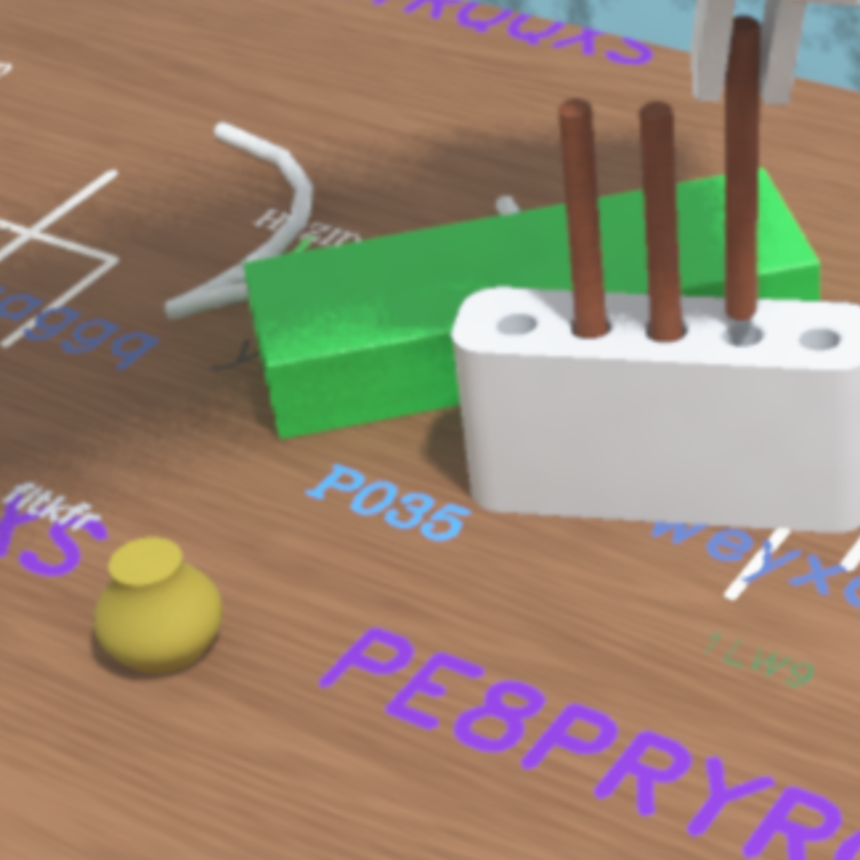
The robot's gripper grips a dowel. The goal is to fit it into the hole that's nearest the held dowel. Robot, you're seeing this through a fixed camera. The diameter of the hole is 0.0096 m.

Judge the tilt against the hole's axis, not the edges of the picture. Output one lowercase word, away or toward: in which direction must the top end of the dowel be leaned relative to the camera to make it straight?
away

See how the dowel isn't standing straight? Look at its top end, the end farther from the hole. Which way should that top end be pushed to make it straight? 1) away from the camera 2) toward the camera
1

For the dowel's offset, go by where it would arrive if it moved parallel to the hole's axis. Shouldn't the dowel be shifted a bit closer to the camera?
Yes
